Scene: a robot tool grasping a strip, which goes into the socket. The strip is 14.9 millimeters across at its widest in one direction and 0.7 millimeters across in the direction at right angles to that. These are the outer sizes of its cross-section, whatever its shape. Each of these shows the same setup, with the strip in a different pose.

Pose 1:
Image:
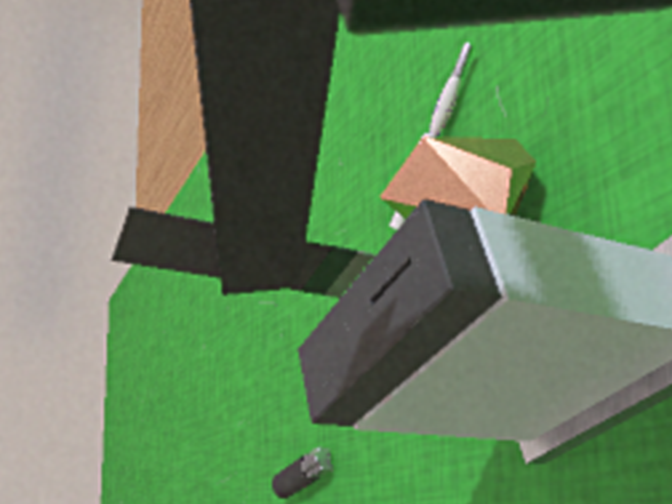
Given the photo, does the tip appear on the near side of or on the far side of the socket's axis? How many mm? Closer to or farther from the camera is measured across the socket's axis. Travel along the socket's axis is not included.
0.0 mm
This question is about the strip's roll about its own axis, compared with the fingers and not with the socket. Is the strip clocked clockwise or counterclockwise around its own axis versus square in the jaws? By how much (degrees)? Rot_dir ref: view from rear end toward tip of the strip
0 degrees
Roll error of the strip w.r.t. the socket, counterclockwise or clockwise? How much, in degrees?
0 degrees

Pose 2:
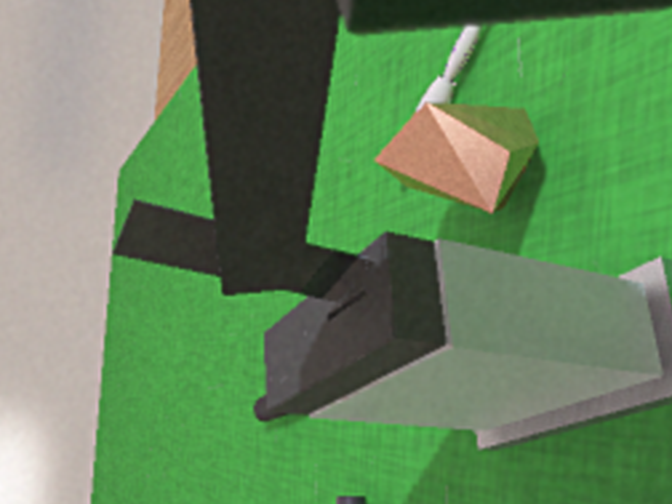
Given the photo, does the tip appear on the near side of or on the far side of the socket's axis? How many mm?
3.0 mm to the near side
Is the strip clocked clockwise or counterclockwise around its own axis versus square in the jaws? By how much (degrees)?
0 degrees
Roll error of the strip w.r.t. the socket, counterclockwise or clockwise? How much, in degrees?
13 degrees counterclockwise

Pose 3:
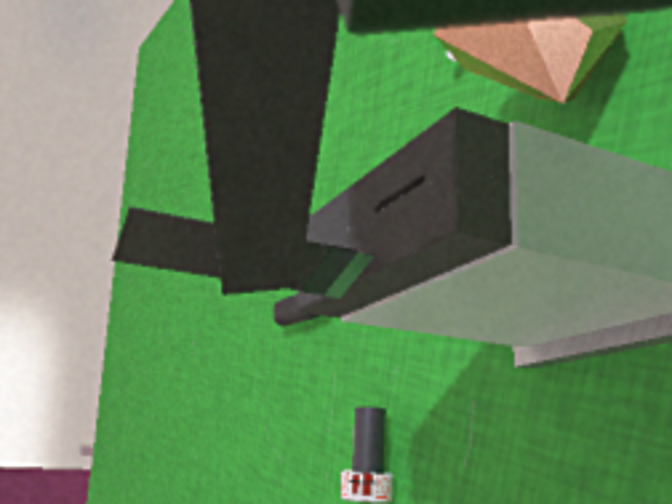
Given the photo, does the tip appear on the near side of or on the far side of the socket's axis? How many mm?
8.2 mm to the far side
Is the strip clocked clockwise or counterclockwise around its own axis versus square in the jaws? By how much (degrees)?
0 degrees
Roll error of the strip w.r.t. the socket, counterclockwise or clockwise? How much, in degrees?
21 degrees counterclockwise

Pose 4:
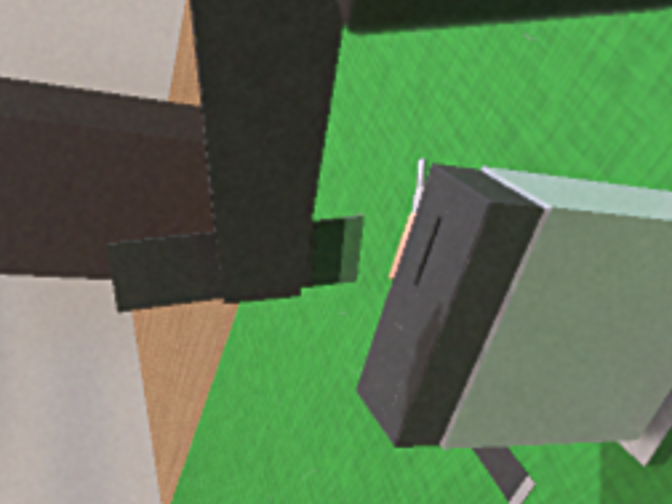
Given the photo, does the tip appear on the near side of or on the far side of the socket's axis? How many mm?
0.1 mm to the far side
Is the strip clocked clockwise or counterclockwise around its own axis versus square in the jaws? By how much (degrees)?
23 degrees counterclockwise
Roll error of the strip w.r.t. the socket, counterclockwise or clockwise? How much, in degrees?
2 degrees clockwise

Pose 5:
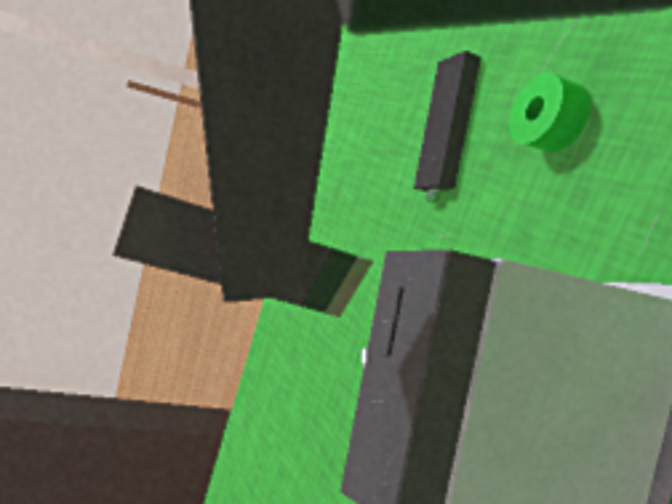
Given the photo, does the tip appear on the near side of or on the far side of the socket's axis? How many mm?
1.3 mm to the near side
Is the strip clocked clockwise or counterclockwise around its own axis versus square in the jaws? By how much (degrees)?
18 degrees counterclockwise
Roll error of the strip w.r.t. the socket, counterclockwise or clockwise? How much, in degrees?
33 degrees clockwise

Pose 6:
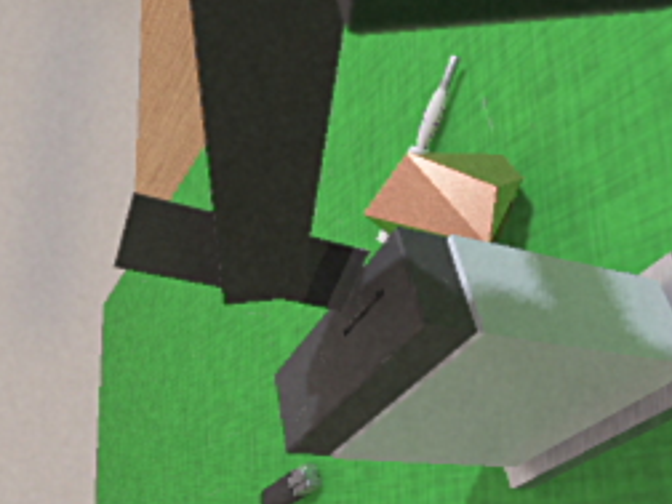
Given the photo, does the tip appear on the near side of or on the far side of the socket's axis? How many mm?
4.8 mm to the far side
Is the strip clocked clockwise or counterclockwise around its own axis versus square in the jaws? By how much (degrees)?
25 degrees counterclockwise
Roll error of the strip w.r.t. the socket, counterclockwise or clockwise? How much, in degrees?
25 degrees counterclockwise
